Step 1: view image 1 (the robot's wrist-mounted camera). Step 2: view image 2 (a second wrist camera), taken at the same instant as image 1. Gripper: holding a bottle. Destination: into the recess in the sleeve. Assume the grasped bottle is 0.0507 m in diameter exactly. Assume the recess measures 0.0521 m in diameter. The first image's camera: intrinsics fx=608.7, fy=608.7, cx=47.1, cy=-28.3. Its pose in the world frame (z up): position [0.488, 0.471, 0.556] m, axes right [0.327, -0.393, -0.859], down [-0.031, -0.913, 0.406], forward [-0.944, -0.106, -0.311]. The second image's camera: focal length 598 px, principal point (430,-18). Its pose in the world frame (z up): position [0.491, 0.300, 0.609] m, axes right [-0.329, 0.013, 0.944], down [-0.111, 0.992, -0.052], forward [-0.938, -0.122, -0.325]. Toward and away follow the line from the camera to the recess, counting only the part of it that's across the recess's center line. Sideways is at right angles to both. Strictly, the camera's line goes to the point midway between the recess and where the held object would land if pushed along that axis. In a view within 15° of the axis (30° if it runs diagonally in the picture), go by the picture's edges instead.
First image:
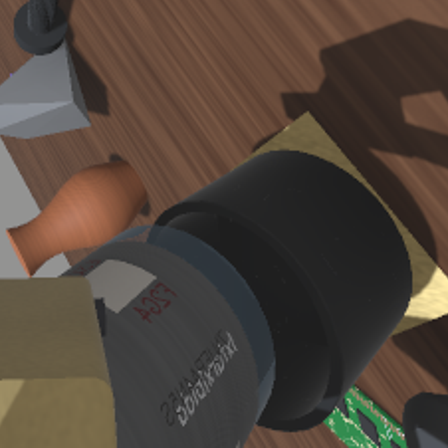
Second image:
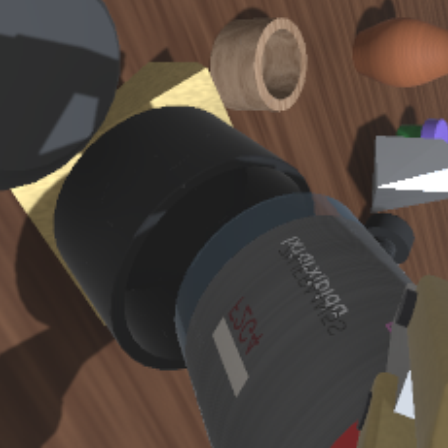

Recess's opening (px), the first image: (229,312)
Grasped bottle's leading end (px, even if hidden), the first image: (177,322)
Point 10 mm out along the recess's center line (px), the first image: (207,331)
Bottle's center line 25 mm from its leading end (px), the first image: (129,375)
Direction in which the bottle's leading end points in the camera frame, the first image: [0.60, -0.02, 0.80]
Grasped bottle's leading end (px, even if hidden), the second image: (275,278)
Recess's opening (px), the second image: (226,260)
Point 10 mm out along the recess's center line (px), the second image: (246,279)
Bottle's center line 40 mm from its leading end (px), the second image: (340,393)
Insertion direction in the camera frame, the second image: [-0.72, -0.17, 0.67]
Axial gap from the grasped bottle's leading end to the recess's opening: 11.8 mm
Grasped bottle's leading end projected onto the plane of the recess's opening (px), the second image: (251,257)
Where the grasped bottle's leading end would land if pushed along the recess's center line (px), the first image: (203,300)

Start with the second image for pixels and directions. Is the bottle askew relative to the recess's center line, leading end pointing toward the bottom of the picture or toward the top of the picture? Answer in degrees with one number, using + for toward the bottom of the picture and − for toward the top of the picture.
-11

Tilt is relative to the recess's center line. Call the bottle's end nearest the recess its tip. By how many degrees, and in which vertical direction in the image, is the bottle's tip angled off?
11° up

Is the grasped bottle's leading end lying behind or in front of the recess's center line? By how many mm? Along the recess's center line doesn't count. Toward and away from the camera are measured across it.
Behind, 6.4 mm

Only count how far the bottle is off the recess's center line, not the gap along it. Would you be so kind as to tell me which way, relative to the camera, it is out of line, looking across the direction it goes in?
Away from the camera

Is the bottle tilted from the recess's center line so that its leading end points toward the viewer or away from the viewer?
Away

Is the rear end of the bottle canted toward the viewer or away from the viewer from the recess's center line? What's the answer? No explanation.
Toward
